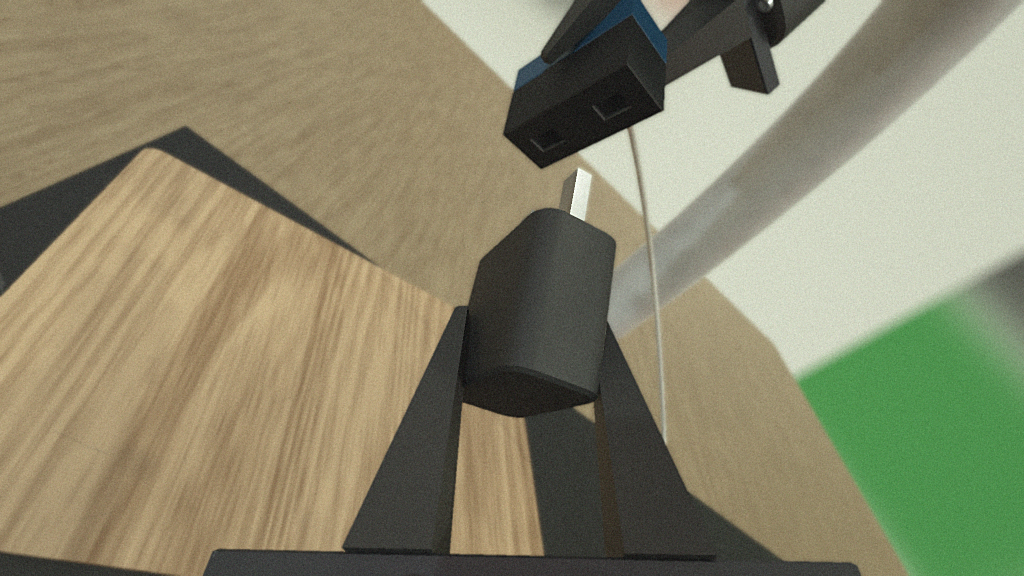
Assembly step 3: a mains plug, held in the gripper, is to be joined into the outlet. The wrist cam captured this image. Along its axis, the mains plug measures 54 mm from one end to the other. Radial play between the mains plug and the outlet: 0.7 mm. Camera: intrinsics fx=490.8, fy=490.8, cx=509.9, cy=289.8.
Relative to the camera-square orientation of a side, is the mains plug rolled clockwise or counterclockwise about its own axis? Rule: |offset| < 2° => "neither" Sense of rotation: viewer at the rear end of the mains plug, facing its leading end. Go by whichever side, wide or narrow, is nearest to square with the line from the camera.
clockwise

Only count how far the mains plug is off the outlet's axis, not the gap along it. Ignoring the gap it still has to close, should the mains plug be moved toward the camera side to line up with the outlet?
Yes

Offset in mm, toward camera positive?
-3.0 mm

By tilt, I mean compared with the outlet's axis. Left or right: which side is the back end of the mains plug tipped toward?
Left

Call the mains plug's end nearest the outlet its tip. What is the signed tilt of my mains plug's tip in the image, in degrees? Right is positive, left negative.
2°

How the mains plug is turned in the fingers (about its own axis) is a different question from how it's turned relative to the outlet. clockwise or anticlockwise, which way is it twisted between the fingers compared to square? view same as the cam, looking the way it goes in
clockwise

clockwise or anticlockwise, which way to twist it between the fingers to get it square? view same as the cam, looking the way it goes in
anticlockwise

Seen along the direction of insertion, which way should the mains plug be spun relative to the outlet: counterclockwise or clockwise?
It should be spun clockwise.

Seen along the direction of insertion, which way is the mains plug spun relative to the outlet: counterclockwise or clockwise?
It's spun counterclockwise.
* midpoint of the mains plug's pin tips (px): [553, 197]
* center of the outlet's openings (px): [577, 124]
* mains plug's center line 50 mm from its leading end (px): [517, 380]
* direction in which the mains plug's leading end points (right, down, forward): [0.20, -0.87, 0.44]
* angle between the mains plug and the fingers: 19°
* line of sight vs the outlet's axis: 44°
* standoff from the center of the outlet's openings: 23.9 mm
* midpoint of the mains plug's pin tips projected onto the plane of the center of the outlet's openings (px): [564, 131]
